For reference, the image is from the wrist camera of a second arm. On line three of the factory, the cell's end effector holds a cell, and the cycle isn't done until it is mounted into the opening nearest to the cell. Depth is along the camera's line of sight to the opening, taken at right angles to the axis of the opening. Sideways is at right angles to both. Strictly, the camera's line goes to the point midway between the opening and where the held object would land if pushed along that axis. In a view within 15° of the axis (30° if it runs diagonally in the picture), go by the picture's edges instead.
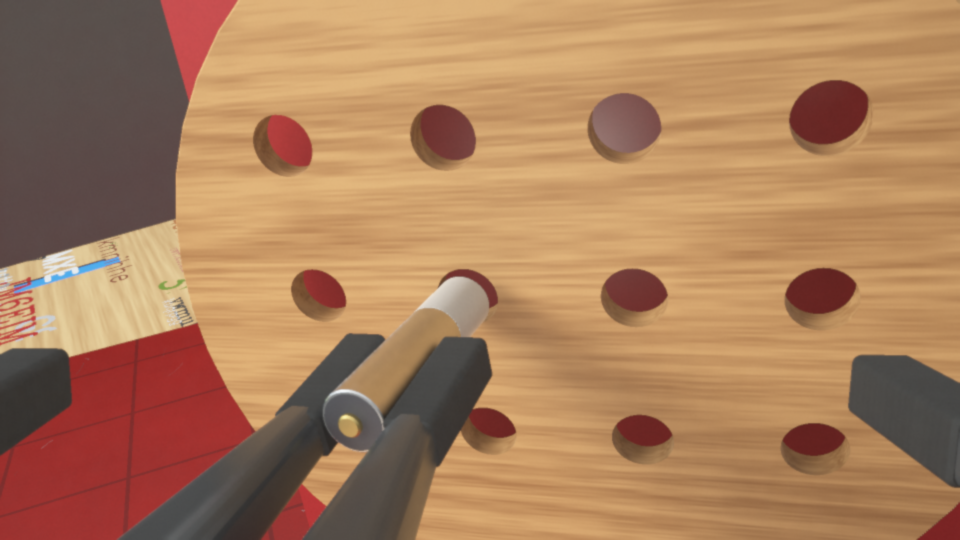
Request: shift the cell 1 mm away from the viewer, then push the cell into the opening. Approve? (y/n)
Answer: No. Tilt the cell's rear end 7° to the right, pivoting on its tip. Then make that move, and push it straight in.
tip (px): (464, 301)
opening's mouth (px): (467, 297)
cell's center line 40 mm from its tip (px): (365, 408)
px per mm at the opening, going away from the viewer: 4.3
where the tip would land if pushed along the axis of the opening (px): (469, 291)
